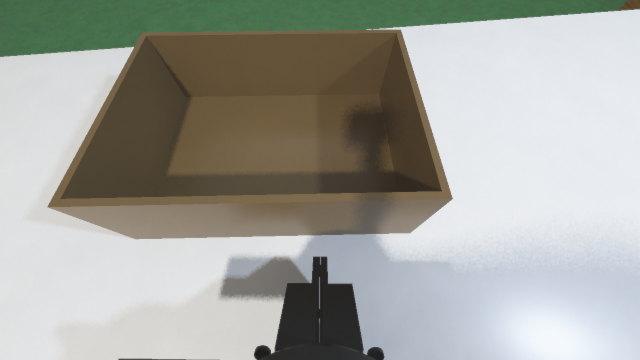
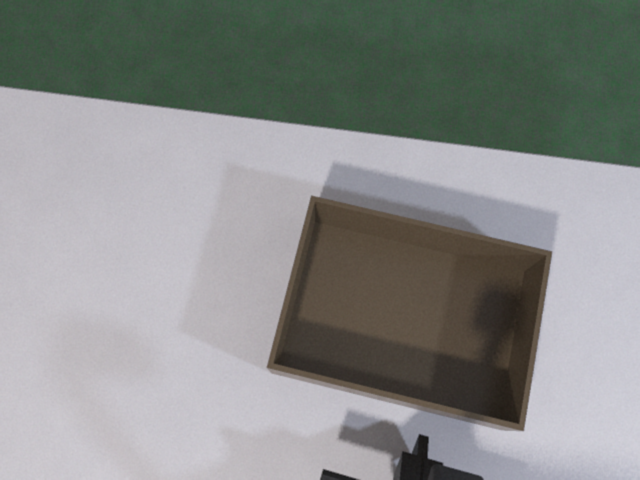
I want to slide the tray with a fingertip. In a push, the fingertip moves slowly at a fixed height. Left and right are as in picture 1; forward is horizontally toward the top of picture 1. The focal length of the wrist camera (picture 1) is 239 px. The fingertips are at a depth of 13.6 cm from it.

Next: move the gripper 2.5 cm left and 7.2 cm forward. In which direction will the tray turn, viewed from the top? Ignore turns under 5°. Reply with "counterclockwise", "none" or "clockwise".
none

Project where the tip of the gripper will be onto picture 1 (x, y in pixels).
(284, 164)

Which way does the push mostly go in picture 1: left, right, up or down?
up

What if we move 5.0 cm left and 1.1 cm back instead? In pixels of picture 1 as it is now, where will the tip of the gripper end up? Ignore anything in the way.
(229, 293)

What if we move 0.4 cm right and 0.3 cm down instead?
(326, 273)
